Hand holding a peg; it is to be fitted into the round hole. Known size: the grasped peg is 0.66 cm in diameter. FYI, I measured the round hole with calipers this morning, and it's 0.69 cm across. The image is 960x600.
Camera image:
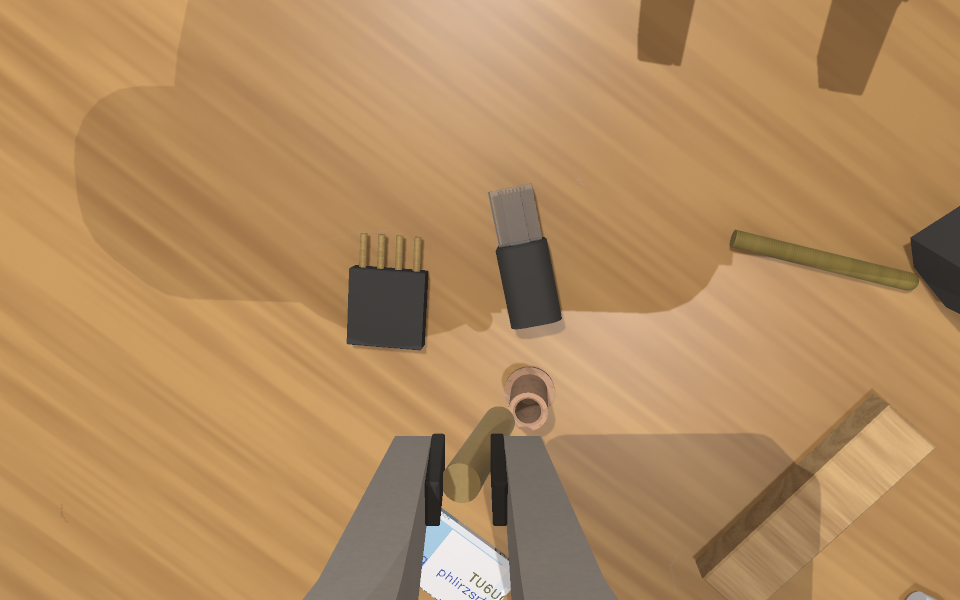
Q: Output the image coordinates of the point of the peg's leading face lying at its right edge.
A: [514, 424]

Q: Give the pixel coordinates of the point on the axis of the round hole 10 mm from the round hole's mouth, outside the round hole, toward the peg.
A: [527, 424]

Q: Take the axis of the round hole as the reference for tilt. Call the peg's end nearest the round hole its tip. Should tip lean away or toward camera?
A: toward

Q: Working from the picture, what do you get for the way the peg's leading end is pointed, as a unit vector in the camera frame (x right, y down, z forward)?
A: [0.20, -0.11, 0.97]

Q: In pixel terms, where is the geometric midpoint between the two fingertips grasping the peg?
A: [467, 452]

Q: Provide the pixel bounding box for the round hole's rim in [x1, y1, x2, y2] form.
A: [515, 399, 541, 424]

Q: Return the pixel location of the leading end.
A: [499, 421]

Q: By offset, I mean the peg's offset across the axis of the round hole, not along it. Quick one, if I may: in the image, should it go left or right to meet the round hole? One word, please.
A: right

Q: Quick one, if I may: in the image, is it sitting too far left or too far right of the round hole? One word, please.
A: left

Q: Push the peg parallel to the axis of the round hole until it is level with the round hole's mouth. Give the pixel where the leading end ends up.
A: [508, 372]

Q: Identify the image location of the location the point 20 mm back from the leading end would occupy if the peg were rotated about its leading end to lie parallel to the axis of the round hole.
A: [492, 459]

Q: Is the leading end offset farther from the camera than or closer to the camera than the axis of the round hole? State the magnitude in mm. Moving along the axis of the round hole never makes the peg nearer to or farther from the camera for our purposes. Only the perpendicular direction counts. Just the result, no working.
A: 10 mm closer

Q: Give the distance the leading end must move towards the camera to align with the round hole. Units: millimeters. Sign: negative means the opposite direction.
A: -10
